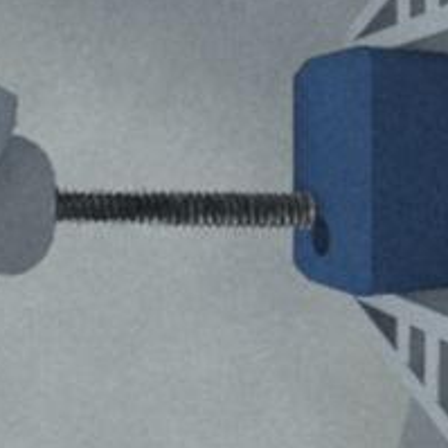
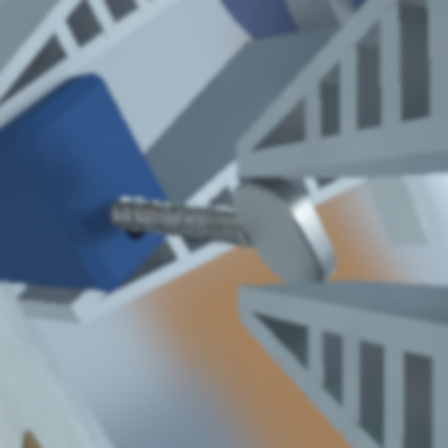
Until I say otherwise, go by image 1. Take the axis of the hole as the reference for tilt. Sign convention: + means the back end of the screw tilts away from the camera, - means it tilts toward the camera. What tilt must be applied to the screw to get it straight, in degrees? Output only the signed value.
-9

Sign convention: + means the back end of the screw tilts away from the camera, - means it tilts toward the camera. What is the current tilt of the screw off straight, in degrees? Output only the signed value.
+9

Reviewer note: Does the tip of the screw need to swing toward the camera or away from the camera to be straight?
The tip needs to swing 9° away from the camera.

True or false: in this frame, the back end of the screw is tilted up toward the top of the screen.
True

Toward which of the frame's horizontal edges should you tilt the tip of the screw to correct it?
Toward the top edge

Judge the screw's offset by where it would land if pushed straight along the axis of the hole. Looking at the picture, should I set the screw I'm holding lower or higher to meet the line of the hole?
lower

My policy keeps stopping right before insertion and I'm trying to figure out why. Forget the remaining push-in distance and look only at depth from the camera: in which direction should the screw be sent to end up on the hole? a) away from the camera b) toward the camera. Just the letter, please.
b

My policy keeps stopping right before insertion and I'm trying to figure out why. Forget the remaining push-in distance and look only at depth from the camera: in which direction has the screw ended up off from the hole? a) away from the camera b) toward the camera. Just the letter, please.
a

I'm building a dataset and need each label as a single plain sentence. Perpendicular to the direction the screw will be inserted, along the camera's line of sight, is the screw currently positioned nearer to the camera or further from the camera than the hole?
It is positioned further from the camera.
